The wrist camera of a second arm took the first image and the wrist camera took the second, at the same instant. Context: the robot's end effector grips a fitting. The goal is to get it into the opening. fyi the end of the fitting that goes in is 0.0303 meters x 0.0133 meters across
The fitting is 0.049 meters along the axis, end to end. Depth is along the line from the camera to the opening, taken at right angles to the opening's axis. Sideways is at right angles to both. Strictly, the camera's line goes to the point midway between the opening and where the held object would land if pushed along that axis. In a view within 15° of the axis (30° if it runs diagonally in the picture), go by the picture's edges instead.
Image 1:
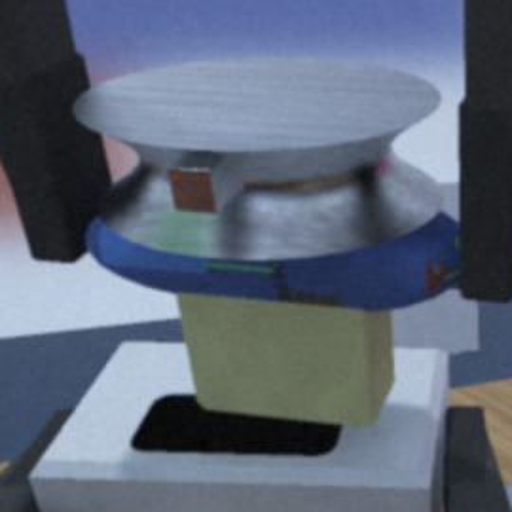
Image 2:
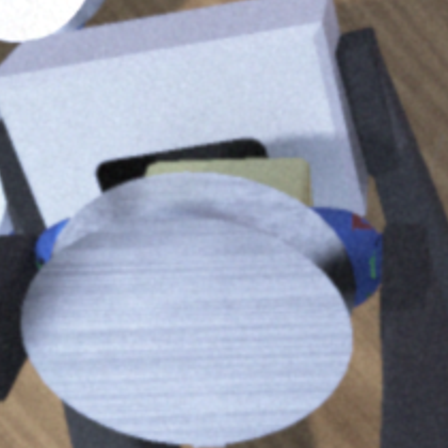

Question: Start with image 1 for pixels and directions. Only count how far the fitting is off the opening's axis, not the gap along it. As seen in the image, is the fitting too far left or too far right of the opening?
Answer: Too far right
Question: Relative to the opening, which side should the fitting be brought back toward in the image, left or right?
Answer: Left
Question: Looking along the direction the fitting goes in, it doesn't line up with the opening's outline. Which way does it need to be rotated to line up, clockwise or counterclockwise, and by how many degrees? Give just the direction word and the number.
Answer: counterclockwise 8
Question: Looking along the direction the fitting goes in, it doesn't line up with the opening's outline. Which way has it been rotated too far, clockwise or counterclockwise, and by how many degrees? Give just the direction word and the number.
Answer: clockwise 8
